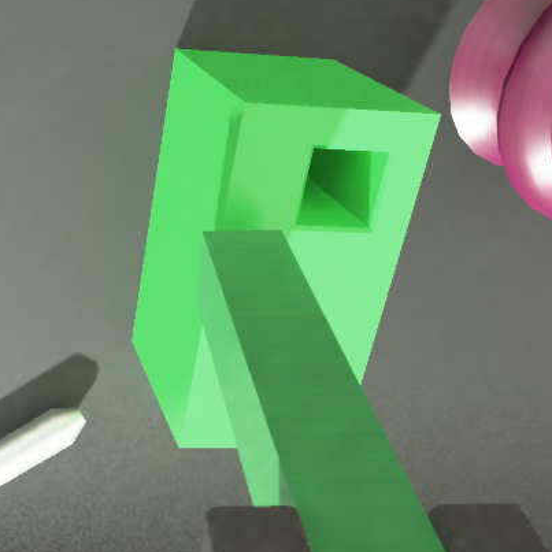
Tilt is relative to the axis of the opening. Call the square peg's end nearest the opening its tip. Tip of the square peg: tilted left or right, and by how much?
Right by 7°

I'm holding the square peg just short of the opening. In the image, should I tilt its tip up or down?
Down

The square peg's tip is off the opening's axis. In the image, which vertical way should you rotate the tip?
Down

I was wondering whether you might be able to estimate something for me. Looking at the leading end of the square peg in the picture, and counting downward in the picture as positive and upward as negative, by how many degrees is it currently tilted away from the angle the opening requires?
-4°

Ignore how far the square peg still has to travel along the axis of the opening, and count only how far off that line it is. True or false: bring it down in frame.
False

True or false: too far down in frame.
True

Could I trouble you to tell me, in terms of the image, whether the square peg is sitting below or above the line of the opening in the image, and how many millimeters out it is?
Below, 11 mm

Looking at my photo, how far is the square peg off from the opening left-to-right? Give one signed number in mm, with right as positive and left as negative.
-18 mm

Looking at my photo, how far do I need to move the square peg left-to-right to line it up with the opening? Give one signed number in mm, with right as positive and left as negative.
+18 mm

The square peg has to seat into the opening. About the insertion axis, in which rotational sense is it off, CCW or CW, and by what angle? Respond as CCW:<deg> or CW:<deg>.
CCW:6

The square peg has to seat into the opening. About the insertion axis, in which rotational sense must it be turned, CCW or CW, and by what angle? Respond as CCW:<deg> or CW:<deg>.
CW:6

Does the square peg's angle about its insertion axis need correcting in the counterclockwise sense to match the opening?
No.
